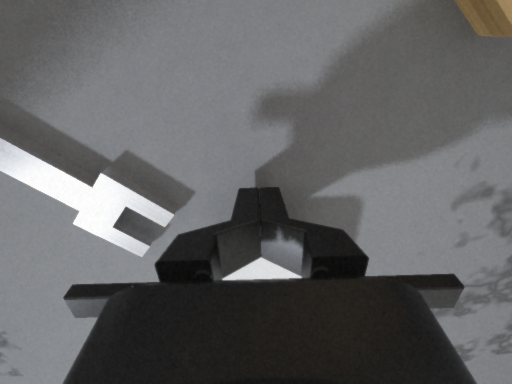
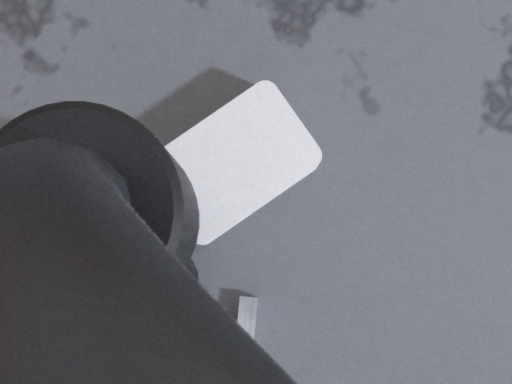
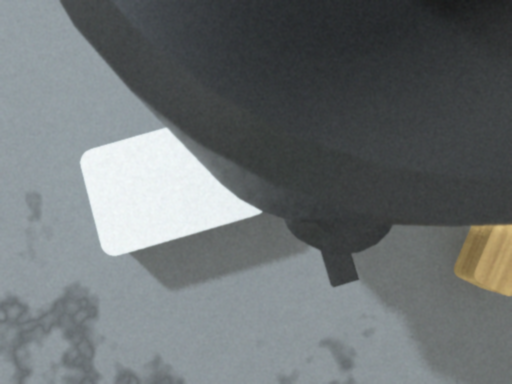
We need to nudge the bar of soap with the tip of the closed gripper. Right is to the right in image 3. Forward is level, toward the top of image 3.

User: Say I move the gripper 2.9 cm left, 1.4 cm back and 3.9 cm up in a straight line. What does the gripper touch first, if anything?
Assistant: The bar of soap
